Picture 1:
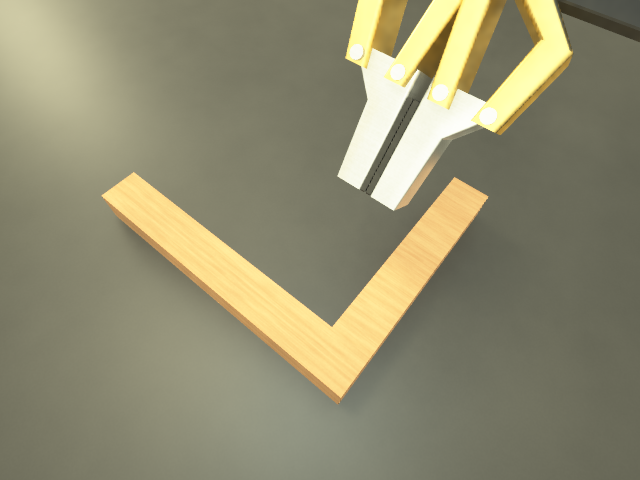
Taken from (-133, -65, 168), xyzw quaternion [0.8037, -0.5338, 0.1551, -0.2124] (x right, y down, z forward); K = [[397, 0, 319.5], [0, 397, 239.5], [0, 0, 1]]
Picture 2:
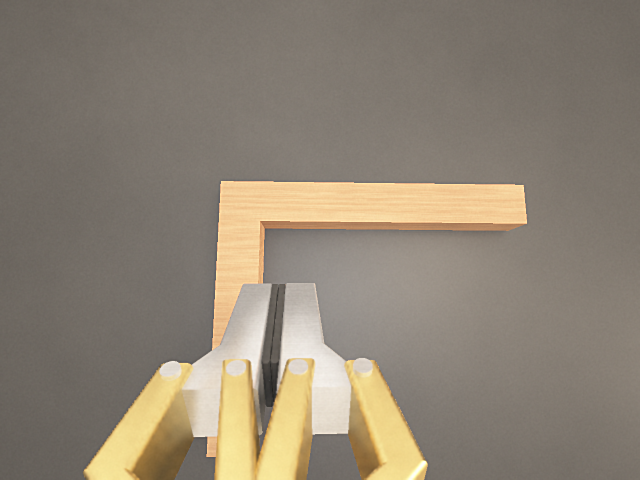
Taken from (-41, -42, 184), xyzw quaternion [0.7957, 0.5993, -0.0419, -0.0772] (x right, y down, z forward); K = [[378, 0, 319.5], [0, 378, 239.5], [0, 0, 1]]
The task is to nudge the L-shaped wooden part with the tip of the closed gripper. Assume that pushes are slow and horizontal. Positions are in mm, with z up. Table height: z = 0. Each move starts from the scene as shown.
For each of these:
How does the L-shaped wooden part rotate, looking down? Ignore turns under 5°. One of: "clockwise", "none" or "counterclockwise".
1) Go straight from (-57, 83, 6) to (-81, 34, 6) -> counterclockwise
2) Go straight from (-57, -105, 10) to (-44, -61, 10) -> counterclockwise
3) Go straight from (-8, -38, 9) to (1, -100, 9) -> clockwise
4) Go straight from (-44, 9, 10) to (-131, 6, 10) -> counterclockwise
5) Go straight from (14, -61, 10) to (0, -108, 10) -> clockwise
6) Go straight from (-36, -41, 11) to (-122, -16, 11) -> none
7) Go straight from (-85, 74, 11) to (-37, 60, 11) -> clockwise
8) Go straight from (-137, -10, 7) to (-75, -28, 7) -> none
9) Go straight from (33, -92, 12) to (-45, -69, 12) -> clockwise
